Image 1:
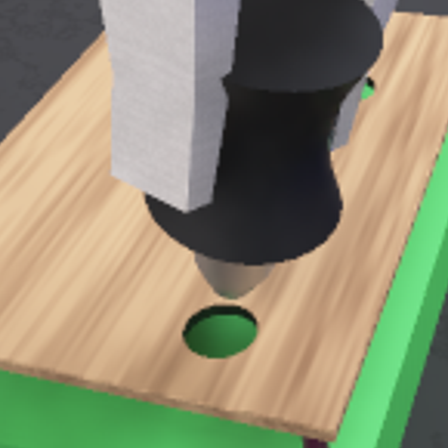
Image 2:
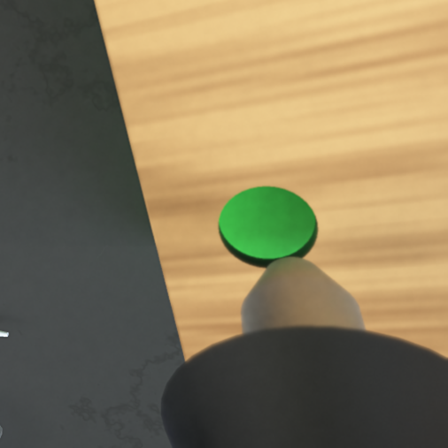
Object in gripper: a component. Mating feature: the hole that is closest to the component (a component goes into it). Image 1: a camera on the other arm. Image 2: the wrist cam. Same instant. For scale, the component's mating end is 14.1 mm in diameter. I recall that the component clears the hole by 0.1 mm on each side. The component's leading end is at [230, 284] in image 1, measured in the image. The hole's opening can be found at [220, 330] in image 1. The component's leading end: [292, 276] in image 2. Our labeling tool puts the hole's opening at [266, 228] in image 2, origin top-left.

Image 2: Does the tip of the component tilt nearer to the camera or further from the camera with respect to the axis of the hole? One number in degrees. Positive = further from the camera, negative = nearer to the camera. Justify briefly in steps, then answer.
Tip at [292, 276]
20 mm back along its center line: [315, 407]
If it were straight, that would be at [311, 378]
The difference has a component of 32.2 px further from the camera
At about 7.5 px/mm, that's 32.2 / 7.5 = 4.3 mm
Its rear end leans asin(4.3 / 20) = 12° that way, so its tip points nearer to the camera
Answer: -12

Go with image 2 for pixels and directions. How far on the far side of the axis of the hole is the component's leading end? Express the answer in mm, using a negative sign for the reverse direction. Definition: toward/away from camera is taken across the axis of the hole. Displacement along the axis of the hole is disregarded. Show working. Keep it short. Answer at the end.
Image 2: tip at [292, 276], hole at [266, 228]
Image 1: tip at [230, 284], hole at [220, 330]
Let g be the gap along the axis, d the offset away from image 2's camera, and s the offset to the right in image 2
s ≈ 2.4 mm
In image 2 it looks 6.8 mm out along the axis: 0.48 g + 0.88 d - 0.02 s = 6.8
In image 1 it looks 7.9 mm out along the axis: 0.7 g - 0.35 d + 0.62 s = 7.9
Solving: g = 10.3 mm, d = 2.2 mm
Answer: 2.2

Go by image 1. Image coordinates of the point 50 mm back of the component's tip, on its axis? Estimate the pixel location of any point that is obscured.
[264, 56]

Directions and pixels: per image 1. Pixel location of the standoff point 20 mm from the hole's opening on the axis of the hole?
[208, 250]

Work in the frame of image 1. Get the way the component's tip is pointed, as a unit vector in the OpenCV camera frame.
[-0.17, 0.68, 0.71]

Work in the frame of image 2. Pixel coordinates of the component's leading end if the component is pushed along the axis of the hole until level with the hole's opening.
[285, 239]

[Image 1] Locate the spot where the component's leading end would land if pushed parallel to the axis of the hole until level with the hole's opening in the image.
[236, 324]
